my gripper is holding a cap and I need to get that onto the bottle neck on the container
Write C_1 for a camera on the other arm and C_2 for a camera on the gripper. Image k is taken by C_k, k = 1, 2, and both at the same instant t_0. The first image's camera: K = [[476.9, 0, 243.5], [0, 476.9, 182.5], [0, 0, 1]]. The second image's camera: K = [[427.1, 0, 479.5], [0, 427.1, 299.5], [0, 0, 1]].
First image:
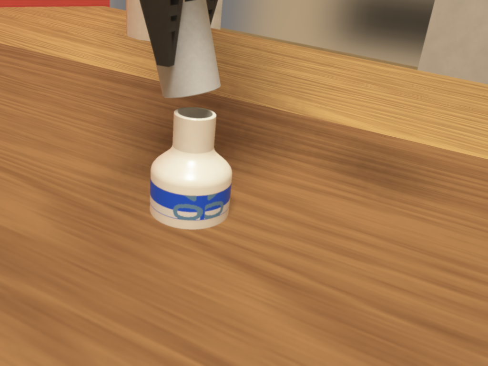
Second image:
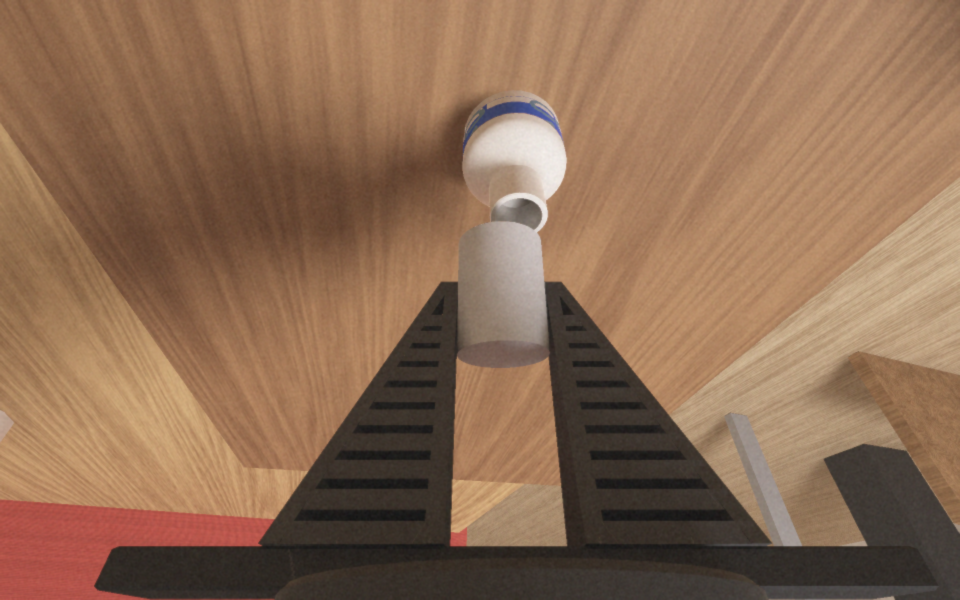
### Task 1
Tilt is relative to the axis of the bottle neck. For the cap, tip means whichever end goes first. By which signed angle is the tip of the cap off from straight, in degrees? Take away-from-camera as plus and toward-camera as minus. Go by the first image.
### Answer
-5°

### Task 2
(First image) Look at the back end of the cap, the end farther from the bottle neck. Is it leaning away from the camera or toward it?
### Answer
Away

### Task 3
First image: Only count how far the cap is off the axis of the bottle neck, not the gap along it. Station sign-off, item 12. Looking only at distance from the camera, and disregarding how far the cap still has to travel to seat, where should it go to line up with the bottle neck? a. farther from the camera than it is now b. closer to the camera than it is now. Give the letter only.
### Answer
b

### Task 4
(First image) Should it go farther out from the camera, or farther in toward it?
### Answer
Farther in toward the camera, 6 mm.

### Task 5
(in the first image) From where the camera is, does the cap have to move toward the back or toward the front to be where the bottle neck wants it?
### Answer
front

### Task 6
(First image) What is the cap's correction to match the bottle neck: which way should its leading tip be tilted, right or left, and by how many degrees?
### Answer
Left, 14 degrees

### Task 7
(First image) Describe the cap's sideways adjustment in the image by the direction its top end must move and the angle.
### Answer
Right, 14°

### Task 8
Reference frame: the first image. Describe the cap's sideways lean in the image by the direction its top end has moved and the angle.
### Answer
Left, 14°

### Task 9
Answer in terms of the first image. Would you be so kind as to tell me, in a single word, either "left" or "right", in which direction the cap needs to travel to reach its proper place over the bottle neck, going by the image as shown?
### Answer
right
